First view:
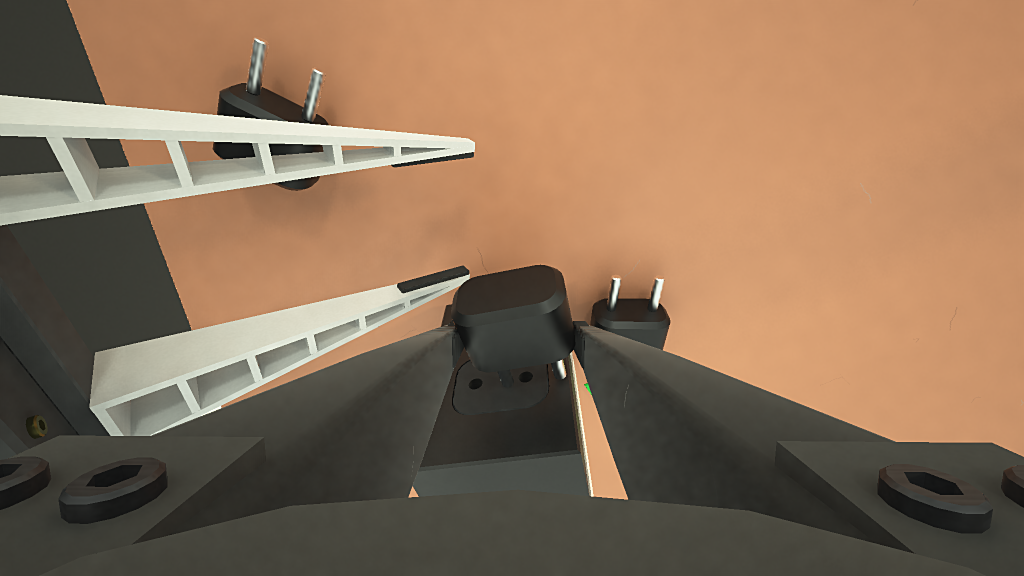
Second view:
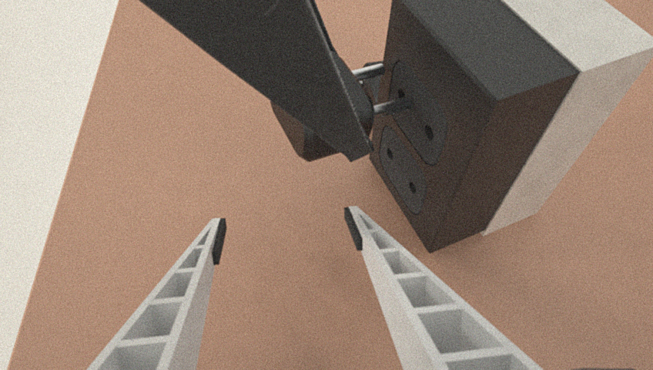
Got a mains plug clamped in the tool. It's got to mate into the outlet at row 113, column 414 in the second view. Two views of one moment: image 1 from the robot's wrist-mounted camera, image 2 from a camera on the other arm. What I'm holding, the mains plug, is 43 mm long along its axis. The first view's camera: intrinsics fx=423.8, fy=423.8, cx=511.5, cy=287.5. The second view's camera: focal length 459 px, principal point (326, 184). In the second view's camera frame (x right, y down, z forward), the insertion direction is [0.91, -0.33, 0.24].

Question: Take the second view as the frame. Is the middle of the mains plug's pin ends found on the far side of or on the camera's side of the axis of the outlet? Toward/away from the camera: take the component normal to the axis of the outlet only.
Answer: far side
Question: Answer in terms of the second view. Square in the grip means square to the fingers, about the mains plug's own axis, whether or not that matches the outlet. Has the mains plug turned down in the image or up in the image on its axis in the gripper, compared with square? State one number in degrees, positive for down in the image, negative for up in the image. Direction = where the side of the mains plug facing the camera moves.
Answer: -1
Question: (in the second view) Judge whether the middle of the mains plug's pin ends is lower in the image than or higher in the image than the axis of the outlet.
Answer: higher
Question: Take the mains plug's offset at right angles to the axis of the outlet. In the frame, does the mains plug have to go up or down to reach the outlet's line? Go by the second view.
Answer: It has to go down in the frame.
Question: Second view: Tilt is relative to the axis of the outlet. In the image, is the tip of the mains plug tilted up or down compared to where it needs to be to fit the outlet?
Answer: down
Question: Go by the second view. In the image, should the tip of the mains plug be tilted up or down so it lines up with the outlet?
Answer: up
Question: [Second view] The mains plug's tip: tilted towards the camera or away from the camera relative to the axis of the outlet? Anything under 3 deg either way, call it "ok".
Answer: away
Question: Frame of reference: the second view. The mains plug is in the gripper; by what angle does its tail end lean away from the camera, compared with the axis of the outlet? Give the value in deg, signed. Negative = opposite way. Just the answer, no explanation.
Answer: -5
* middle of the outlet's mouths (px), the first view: (500, 380)
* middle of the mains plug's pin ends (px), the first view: (534, 379)
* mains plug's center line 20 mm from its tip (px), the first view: (522, 341)
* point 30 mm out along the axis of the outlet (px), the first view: (480, 317)
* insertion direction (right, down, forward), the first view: [0.21, 0.81, 0.55]
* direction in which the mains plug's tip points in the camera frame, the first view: [0.23, 0.75, 0.61]
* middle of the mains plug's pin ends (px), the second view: (395, 85)
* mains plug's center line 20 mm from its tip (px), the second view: (346, 98)
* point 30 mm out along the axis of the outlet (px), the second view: (337, 139)
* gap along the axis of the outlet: 1.1 mm
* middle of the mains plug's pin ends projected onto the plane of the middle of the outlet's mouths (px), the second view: (398, 84)
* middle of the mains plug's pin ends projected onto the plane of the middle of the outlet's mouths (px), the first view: (534, 381)
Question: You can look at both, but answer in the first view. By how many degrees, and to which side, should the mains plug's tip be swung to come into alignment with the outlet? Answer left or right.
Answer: 2 degrees, left
